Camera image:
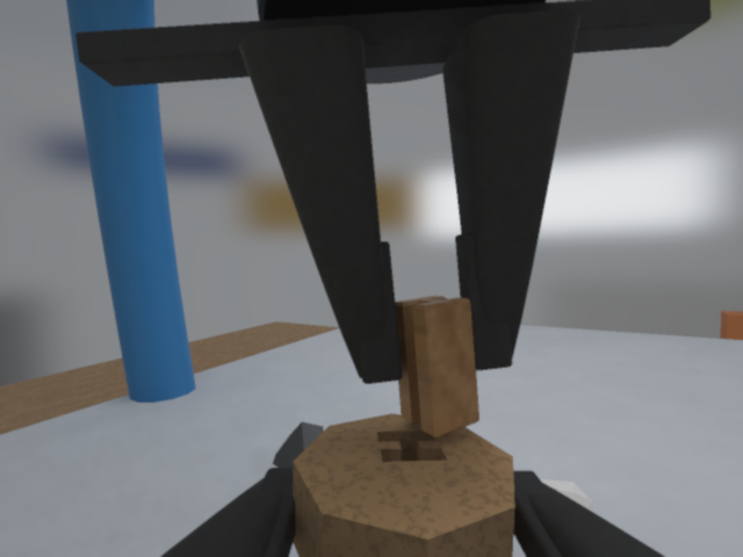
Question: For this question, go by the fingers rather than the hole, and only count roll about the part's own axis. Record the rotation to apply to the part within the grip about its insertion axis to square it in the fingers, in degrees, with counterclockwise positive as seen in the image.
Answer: -25°
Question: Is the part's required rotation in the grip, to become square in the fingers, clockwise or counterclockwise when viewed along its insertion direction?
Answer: Clockwise
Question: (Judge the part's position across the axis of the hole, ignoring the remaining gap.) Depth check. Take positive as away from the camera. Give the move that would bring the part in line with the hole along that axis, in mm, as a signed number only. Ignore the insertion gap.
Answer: -7.0
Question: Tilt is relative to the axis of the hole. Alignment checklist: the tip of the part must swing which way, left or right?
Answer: left
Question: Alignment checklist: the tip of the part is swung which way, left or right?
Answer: right
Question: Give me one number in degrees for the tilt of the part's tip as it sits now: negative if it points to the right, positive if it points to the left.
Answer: -6°
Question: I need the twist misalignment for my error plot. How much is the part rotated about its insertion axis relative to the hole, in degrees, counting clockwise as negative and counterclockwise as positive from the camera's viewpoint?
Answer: 25°
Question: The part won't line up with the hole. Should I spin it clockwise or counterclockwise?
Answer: Spin it 25° clockwise.
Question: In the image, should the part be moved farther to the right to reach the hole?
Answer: No
